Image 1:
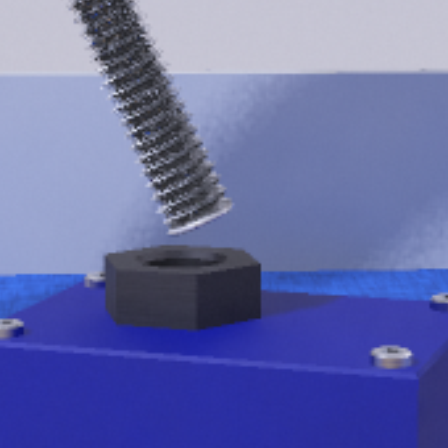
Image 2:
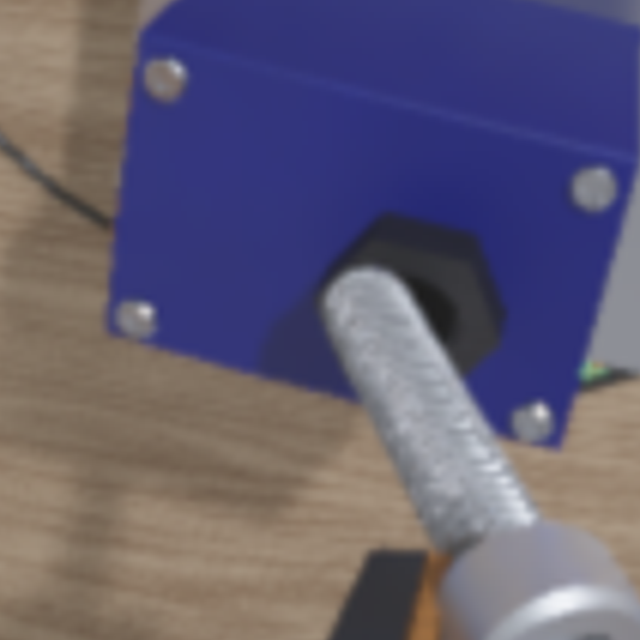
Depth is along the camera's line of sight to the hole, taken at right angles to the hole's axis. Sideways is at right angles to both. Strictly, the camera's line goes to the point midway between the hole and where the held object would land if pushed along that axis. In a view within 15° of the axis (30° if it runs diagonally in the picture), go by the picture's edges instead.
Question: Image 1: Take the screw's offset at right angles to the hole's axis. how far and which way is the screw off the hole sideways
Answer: 3.4 mm right
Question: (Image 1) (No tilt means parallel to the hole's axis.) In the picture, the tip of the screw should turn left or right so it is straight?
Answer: left
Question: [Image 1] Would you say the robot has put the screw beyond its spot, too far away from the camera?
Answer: No
